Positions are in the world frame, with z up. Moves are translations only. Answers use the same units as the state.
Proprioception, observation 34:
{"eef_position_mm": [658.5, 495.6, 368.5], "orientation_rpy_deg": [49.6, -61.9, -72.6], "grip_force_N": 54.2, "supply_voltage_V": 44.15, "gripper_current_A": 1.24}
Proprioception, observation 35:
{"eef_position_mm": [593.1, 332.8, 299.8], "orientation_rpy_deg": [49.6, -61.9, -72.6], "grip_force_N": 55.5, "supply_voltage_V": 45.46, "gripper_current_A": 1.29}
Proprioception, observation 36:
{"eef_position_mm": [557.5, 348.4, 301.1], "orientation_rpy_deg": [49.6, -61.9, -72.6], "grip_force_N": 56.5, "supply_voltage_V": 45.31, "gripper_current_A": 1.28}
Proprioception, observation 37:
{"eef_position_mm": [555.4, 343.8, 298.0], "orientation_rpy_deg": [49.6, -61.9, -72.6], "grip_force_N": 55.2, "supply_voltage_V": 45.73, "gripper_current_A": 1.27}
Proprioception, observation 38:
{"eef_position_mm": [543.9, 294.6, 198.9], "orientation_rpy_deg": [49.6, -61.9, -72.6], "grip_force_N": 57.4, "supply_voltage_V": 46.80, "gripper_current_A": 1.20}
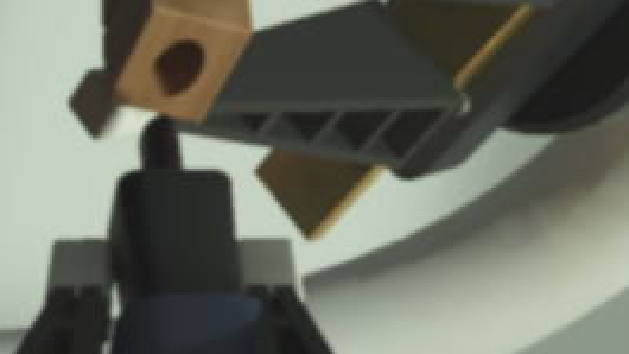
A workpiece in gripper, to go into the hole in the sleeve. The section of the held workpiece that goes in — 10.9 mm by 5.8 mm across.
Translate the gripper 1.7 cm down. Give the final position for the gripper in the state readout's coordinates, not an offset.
[543.9, 294.6, 181.9]

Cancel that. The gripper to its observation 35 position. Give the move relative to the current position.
[49.2, 38.2, 100.9]
